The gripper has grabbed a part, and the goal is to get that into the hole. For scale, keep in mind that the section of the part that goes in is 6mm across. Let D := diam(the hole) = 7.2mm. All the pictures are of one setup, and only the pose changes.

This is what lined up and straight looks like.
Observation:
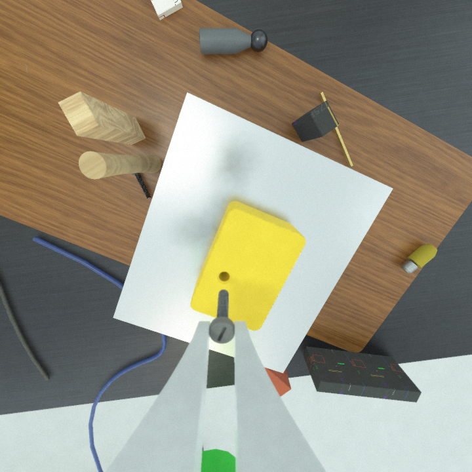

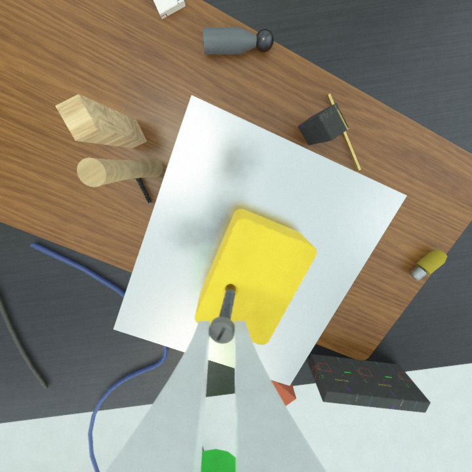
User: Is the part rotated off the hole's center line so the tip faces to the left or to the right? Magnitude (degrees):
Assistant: Right, 7°

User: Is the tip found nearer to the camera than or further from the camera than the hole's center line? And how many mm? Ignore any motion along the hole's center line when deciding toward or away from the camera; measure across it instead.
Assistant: Nearer, 3.9 mm

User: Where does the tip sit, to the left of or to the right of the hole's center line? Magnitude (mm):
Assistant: Left, 0.2 mm

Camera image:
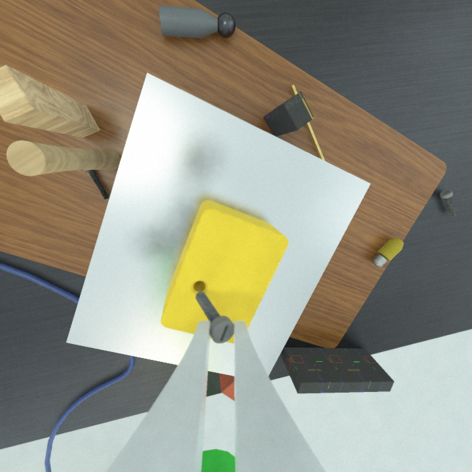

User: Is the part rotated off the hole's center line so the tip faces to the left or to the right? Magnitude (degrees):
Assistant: Left, 17°

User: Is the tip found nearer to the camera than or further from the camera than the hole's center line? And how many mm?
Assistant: Further, 3.4 mm

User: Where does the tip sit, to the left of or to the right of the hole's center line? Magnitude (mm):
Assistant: Right, 0.2 mm

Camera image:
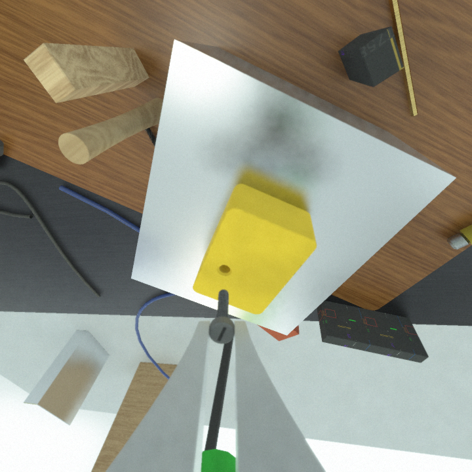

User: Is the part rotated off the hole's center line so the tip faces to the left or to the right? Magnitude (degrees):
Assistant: Left, 5°

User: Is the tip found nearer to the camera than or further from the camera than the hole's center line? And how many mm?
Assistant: Further, 1.4 mm

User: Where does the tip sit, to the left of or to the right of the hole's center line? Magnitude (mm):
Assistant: Right, 2.8 mm

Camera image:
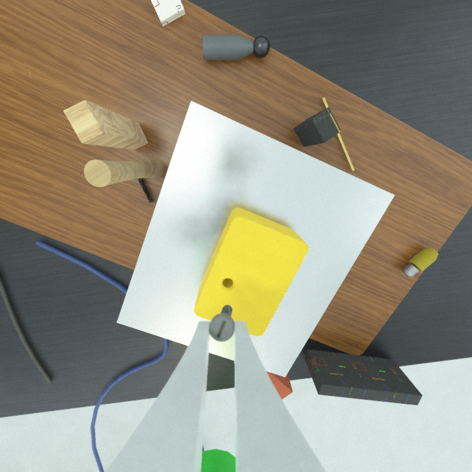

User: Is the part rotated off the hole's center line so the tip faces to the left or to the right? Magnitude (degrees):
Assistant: Right, 4°

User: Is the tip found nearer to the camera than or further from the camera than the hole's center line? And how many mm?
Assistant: Further, 4.7 mm

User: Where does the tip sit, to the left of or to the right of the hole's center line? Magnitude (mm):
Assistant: 0.0 mm

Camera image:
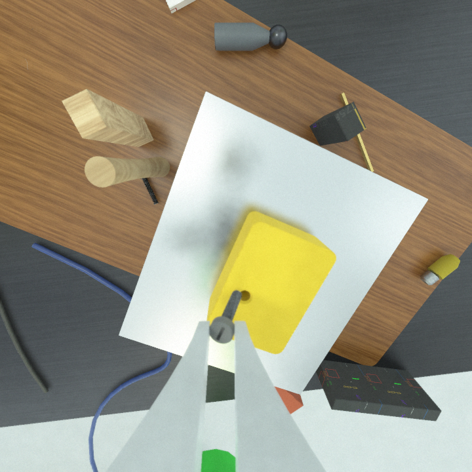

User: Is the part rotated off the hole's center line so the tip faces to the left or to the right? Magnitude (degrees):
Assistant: Right, 14°

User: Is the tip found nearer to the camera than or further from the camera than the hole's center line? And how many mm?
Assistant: Nearer, 4.2 mm

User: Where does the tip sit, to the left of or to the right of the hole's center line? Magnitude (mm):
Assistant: Left, 4.3 mm

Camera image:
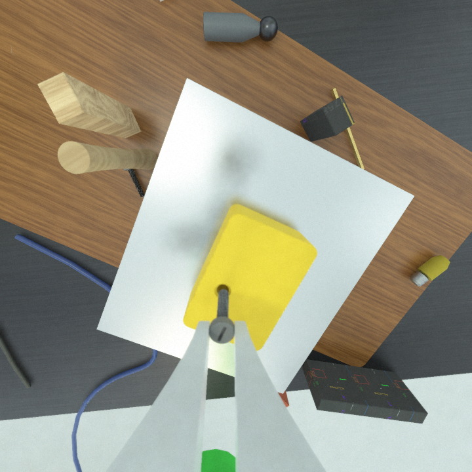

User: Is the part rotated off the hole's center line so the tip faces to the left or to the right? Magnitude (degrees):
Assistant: 0°

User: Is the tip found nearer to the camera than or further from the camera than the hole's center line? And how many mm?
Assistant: Further, 1.5 mm

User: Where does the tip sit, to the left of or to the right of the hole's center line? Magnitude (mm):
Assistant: Right, 0.6 mm

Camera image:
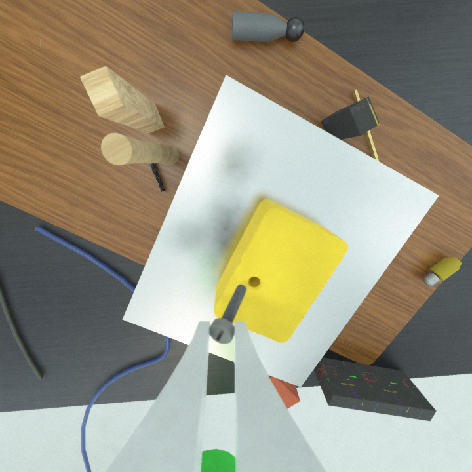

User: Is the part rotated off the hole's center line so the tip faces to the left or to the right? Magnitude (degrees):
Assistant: Right, 21°

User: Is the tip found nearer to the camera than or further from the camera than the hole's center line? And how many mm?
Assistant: Nearer, 1.6 mm

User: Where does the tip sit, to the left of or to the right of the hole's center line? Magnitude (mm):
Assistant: Left, 7.7 mm
